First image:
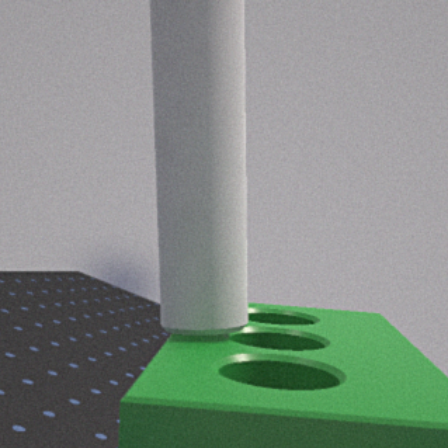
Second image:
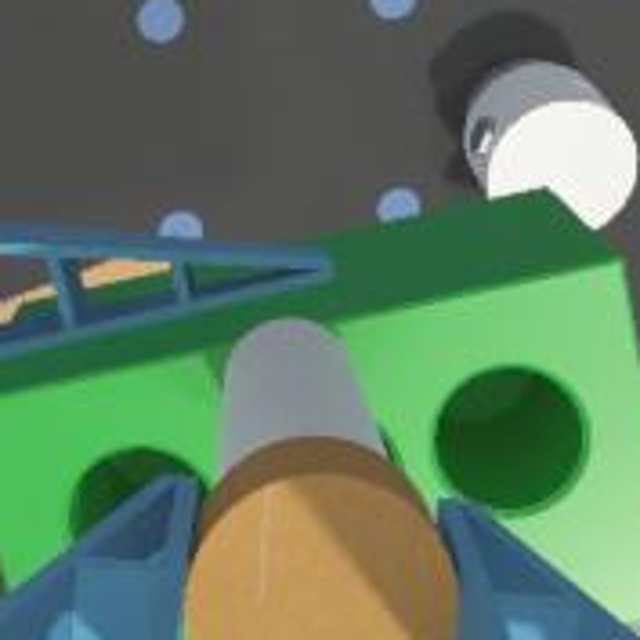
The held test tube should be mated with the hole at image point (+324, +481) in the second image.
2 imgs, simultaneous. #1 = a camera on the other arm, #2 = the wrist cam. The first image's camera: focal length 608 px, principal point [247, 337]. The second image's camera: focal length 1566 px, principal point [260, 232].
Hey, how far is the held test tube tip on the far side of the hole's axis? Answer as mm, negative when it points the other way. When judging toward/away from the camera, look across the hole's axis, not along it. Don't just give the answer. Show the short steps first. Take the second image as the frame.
The second image: tip at [290, 382], hole at [324, 481]
The first image: tip at [204, 328], hole at [277, 337]
Let g be the gap along the axis, d the offset away from the second image's camera, and s the offset to the right in the second image
s ≈ -3.0 mm
In the second image it looks -11.2 mm out along the axis: 0.35 g + 0.94 d + 0.02 s = -11.2
In the first image it looks 0.4 mm out along the axis: 0.98 g - 0.02 d + 0.2 s = 0.4
Solving: g = 0.8 mm, d = -12.1 mm
Answer: -12.1
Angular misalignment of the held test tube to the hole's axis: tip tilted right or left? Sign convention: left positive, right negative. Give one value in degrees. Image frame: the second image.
1
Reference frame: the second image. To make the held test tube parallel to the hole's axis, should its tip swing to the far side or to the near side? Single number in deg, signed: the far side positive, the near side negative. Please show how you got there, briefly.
If it were straight, the held test tube would be seen about 17° from end-on
It's seen about 11° from end-on
Its rear end leans 17 - 11 = 6° to the near side, so its tip points to the far side
Answer: -6
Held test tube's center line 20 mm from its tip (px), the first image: [201, 208]
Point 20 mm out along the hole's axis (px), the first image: [287, 219]
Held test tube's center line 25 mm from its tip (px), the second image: [297, 433]
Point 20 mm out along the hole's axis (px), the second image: [331, 550]
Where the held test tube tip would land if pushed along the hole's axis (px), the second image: [290, 380]
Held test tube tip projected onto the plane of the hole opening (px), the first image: [204, 333]
